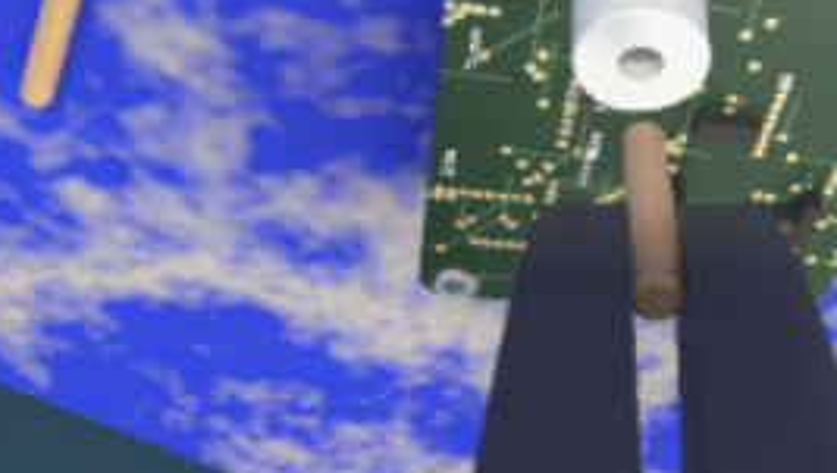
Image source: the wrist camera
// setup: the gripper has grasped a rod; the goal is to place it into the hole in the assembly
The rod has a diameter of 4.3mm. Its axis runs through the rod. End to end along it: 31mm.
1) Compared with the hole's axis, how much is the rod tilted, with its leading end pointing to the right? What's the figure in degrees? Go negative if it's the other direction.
-1
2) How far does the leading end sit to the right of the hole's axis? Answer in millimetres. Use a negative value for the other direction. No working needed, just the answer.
-0.1
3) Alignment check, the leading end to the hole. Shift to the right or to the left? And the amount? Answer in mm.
Right, 0.1 mm
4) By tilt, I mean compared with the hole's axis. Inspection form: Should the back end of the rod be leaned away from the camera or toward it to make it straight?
The back end should be leaned 23° away from the camera.
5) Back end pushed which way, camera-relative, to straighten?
Away from the camera.
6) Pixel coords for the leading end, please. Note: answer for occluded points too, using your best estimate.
(643, 139)
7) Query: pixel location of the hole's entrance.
(641, 64)
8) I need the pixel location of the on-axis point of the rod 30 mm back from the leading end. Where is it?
(656, 294)
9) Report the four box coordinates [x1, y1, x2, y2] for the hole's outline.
[617, 46, 664, 81]
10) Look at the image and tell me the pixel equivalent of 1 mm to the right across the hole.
9.5
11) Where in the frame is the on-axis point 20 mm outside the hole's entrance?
(647, 210)
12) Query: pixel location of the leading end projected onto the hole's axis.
(644, 134)
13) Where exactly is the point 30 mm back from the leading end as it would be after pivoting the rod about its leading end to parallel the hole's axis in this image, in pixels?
(655, 397)
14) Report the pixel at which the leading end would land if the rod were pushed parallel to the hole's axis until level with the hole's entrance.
(640, 68)
